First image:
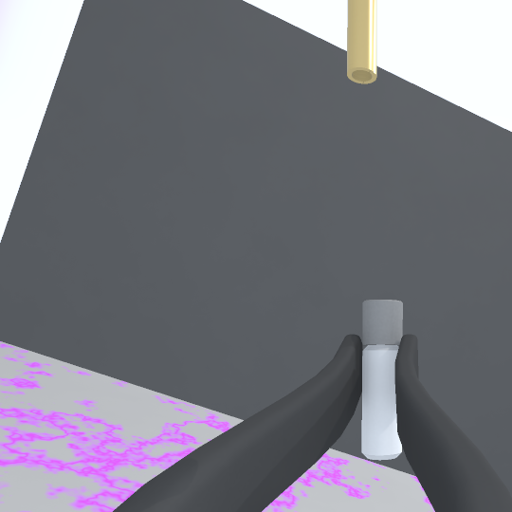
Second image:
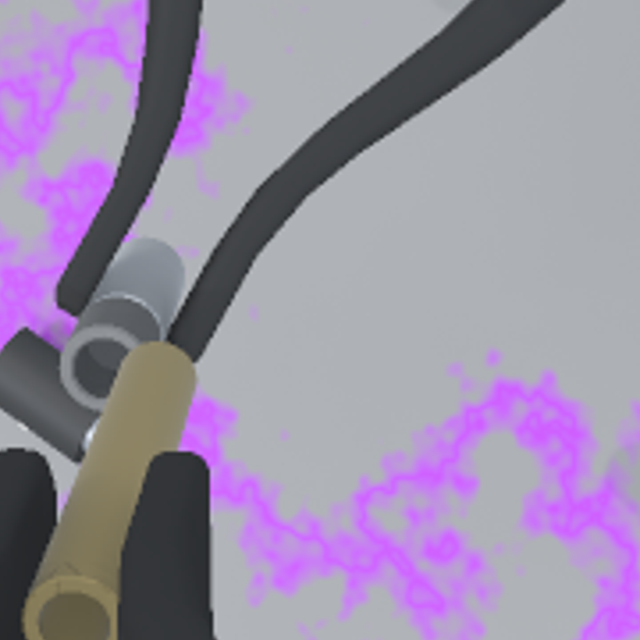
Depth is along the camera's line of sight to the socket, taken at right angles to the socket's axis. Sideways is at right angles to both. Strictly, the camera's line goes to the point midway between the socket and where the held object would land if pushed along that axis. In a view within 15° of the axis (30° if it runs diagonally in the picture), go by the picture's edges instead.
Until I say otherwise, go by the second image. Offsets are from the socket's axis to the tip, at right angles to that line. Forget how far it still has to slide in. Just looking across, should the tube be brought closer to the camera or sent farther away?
farther away
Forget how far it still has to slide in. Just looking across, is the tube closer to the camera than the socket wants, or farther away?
closer
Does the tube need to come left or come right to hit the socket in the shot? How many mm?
Left, 6 mm
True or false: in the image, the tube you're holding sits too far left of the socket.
False
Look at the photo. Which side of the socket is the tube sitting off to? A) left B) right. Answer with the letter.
B
